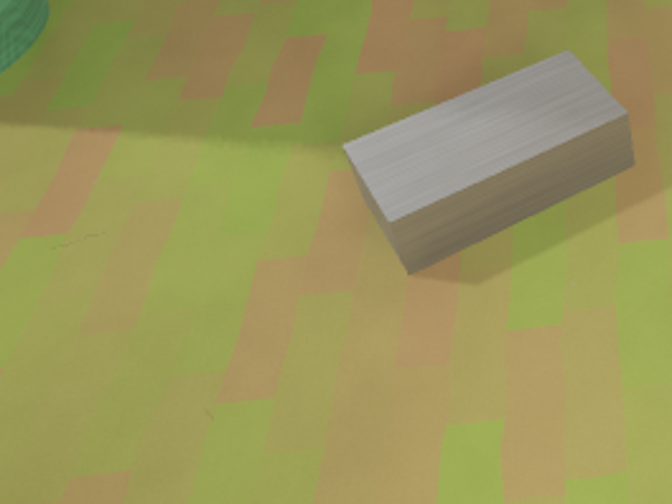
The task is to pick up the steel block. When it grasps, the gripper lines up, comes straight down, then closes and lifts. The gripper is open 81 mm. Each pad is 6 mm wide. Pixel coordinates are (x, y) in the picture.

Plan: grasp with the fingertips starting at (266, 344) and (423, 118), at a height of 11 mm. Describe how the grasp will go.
It slips out as the fingers close.
